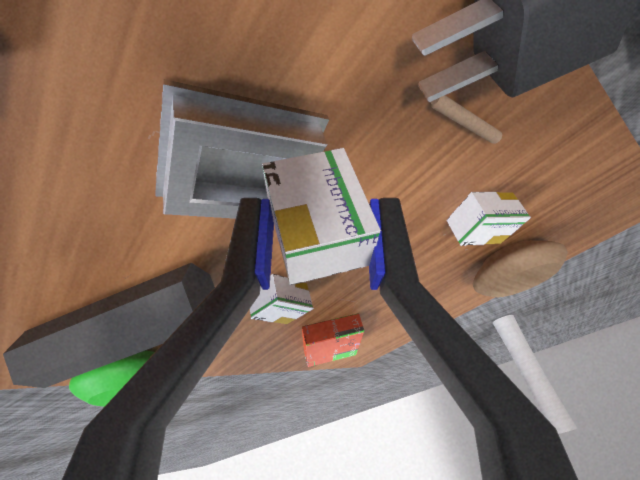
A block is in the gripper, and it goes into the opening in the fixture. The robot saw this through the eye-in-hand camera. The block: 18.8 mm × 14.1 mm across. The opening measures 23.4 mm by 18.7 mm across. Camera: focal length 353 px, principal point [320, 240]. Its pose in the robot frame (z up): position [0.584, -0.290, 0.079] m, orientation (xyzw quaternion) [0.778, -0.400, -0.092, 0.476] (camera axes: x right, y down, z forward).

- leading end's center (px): [304, 176]
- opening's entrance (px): [242, 181]
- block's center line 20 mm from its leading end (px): [327, 245]
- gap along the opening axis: 10.0 mm
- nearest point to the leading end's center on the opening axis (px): [247, 210]
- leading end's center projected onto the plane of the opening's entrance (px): [295, 148]
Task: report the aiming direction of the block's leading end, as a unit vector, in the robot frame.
[-0.01, 0.03, -1.00]
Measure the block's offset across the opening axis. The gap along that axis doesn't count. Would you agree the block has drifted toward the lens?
Yes
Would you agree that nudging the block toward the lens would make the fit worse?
Yes
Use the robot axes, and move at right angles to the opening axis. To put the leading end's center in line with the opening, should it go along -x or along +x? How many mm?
-x, 16.4 mm
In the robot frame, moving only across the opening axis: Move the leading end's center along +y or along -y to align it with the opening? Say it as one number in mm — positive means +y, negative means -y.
5.4
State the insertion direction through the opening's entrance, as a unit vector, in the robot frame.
[0.00, 0.00, -1.00]
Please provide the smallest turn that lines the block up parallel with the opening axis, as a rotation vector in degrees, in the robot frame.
[-2, -1, 0]
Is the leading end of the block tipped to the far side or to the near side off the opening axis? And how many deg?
near side, 1°
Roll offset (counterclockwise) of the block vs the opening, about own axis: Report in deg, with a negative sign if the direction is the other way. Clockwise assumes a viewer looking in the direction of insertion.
23
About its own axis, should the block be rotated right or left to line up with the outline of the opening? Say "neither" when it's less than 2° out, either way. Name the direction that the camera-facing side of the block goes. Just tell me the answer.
right
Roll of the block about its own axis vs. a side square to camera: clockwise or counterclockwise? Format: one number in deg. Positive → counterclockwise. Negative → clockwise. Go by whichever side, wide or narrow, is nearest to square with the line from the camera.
-12
